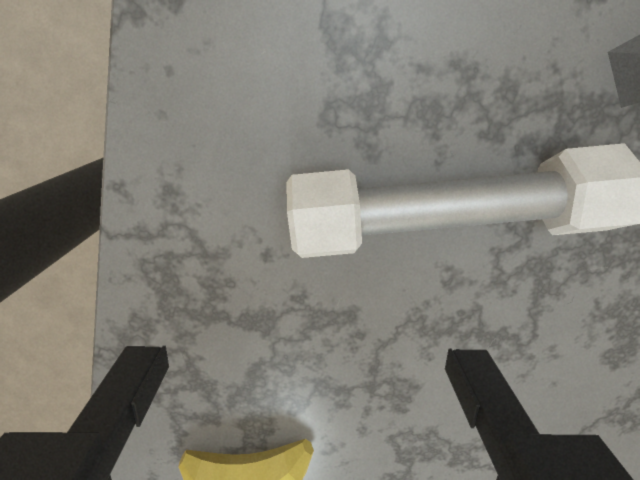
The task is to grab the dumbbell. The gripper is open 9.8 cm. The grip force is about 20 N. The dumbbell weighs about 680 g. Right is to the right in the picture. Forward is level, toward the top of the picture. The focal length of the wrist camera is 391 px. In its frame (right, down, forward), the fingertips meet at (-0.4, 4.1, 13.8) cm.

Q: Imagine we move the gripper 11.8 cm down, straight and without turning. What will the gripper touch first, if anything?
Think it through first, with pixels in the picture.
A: Path of the gripper's tip: (308, 357) to (310, 231)
Height above the table: 10.0 cm to -1.8 cm
After 10.0 cm, a finger hits the table at (393, 251).
Answer: The table
